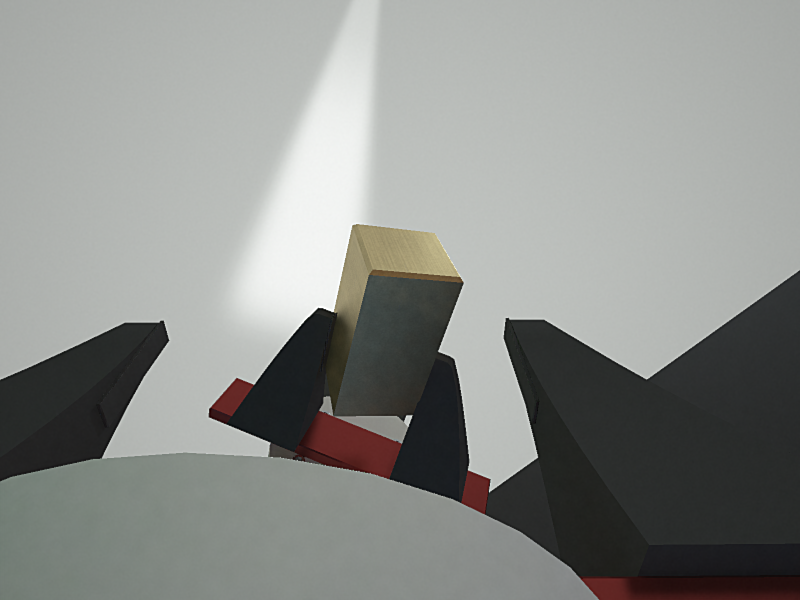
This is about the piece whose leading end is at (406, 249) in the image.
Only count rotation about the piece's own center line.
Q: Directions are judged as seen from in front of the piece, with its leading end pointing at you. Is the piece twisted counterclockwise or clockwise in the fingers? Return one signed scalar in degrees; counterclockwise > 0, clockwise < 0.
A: 30

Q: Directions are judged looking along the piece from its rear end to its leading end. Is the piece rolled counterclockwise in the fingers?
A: No

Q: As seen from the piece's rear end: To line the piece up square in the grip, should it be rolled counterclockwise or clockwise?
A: Counterclockwise
